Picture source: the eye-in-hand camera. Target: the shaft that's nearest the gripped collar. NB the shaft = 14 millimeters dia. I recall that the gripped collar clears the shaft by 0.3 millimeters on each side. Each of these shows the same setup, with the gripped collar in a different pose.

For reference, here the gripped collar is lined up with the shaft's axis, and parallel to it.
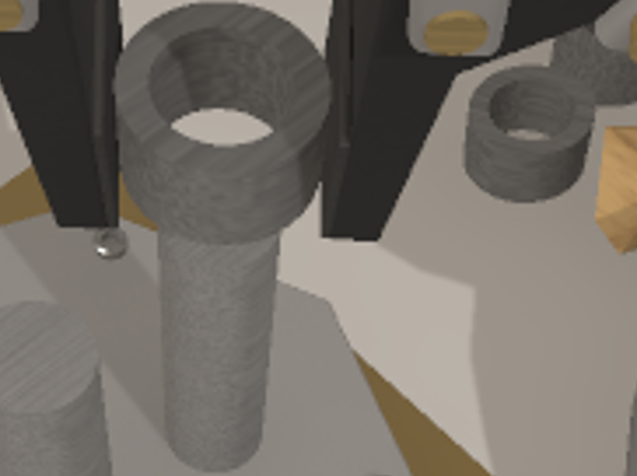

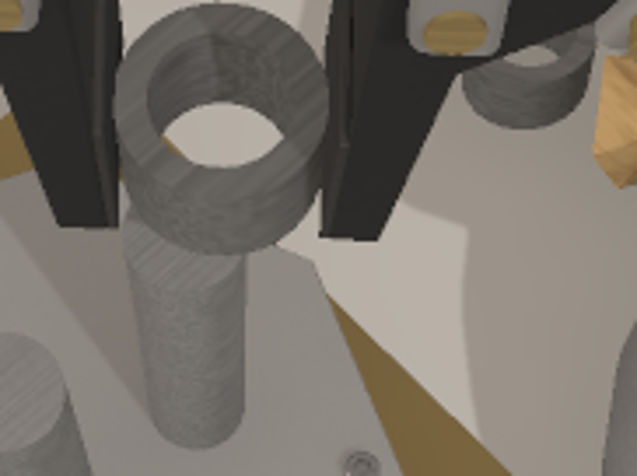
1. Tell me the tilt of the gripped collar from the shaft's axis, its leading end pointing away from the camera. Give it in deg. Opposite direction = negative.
0
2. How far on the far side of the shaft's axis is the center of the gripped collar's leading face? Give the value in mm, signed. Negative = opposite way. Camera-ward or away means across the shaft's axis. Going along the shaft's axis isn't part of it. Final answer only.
2.5

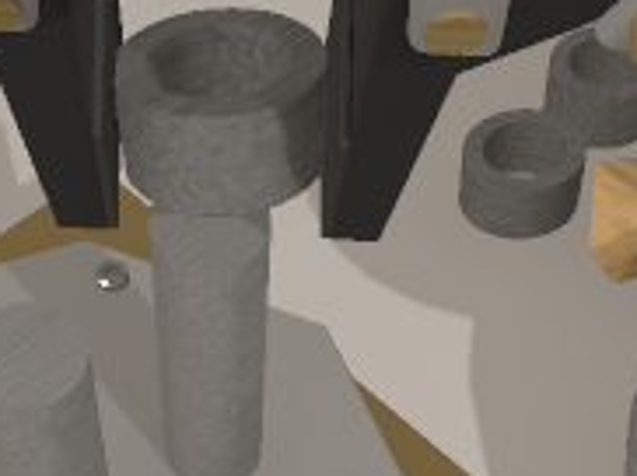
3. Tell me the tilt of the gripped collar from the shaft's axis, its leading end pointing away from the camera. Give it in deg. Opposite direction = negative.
-13
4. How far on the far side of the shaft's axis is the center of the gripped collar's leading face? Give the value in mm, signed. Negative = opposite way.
-2.4
